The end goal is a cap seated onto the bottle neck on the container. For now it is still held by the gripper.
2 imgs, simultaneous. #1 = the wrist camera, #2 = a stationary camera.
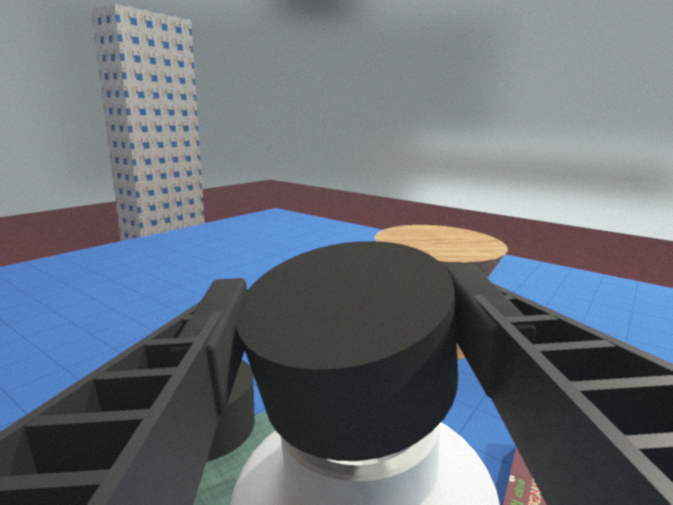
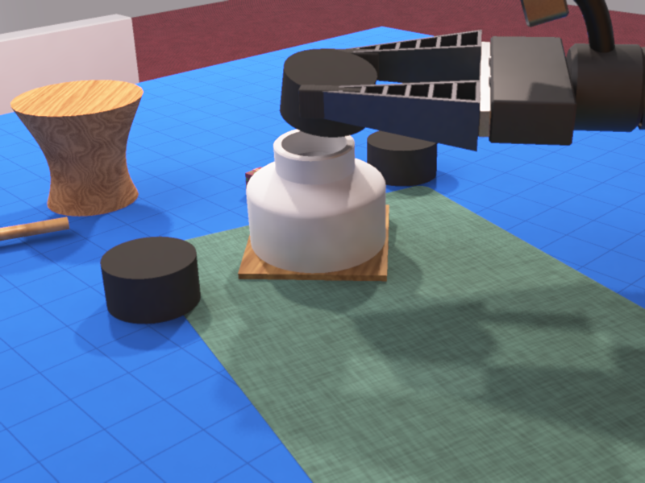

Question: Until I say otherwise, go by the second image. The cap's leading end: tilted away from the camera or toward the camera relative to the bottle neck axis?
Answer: Away
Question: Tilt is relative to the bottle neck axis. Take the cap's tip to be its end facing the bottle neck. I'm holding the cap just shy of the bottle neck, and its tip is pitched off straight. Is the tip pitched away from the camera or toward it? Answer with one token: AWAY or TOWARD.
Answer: AWAY
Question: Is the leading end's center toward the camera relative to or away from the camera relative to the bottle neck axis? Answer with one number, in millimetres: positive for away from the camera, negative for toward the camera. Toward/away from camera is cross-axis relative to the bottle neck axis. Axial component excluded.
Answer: -1.1
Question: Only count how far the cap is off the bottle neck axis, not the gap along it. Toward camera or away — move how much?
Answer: 1.1 mm away from the camera.
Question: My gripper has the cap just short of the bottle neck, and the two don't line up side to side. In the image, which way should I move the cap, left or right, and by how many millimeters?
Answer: Left, 7.6 mm
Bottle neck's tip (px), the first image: [358, 414]
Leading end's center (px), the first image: [358, 375]
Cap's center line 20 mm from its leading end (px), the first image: [348, 322]
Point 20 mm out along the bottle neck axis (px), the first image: [356, 361]
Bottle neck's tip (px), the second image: [314, 142]
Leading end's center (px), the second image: [324, 113]
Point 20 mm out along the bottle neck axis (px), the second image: [312, 113]
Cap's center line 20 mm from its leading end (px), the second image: [328, 85]
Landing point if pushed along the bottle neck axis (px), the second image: [325, 142]
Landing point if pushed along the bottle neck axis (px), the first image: [361, 430]
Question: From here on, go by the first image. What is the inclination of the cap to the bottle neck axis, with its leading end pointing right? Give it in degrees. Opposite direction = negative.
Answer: 6
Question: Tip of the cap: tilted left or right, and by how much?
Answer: Right by 6°
